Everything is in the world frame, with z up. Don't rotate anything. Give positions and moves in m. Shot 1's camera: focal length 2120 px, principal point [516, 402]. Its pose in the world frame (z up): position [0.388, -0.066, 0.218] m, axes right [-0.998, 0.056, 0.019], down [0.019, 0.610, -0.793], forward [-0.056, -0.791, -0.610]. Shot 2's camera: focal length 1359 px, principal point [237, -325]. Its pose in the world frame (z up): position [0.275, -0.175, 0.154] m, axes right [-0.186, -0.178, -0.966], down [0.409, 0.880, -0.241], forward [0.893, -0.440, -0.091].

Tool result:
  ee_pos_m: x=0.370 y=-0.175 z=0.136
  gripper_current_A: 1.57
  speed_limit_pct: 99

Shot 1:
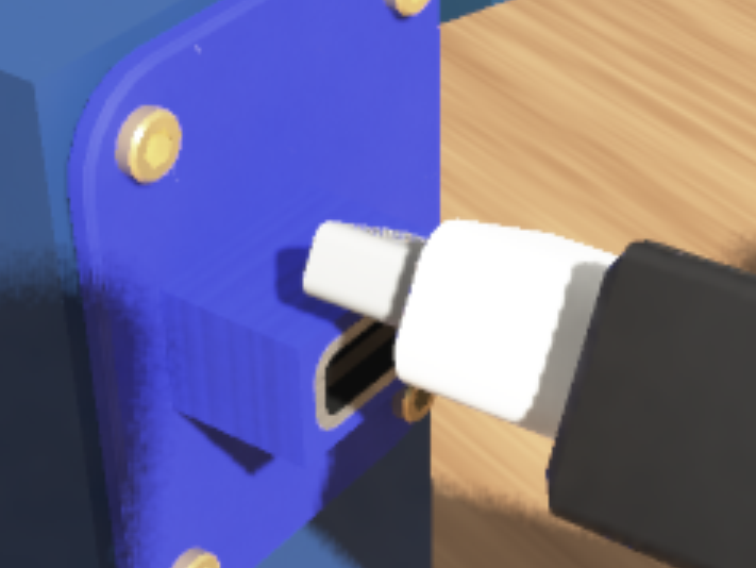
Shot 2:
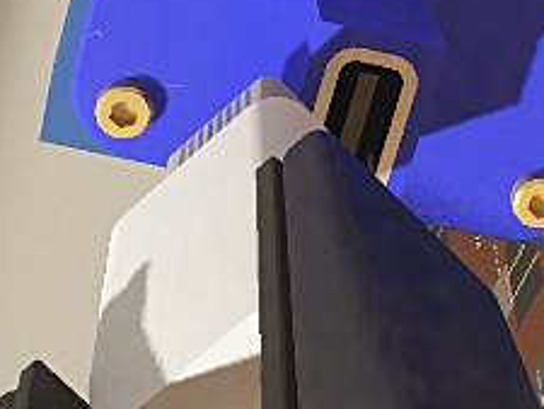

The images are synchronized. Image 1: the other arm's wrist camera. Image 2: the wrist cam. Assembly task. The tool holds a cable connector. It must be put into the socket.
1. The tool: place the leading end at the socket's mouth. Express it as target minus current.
x=-0.001 y=-0.002 z=-0.009
